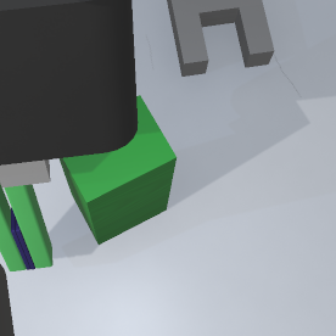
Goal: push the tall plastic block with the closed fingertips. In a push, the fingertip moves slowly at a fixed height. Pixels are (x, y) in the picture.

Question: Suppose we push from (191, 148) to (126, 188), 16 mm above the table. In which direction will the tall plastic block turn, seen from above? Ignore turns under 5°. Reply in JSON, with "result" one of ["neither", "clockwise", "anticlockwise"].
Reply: {"result": "neither"}
